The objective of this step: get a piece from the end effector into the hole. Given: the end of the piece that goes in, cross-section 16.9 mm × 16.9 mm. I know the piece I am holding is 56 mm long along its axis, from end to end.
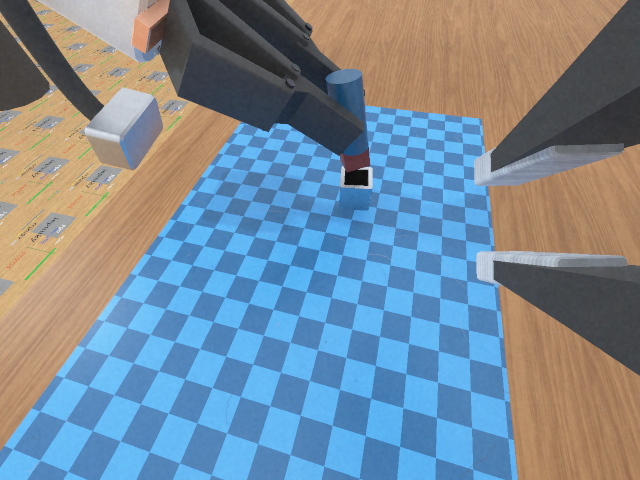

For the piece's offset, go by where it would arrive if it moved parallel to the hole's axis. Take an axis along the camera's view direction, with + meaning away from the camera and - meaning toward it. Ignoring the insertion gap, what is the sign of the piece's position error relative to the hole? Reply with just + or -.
-
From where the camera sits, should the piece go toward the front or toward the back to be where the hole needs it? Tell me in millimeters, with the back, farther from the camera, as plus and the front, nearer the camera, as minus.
+1.8 mm
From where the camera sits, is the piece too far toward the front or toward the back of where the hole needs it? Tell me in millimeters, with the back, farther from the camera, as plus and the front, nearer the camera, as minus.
-1.8 mm
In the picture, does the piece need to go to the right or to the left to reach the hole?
It needs to go to the right.
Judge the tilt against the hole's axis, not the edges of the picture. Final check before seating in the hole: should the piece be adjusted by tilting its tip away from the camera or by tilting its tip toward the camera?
It should be adjusted by tilting its tip 9° away from the camera.
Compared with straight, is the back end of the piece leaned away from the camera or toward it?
Away from the camera
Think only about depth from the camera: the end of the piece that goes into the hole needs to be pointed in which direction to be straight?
Away from the camera
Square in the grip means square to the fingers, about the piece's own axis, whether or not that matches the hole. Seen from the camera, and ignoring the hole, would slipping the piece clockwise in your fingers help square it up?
Yes
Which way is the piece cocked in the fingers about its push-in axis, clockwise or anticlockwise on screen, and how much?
anticlockwise, 19°
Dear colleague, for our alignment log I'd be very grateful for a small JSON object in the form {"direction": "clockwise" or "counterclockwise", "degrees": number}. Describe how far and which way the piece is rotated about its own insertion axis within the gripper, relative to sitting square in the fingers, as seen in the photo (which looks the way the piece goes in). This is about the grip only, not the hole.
{"direction": "counterclockwise", "degrees": 19}
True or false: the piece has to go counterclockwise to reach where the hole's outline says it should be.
False.
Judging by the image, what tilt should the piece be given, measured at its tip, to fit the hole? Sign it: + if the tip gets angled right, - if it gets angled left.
-11°
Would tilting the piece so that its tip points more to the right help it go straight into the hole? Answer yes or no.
no
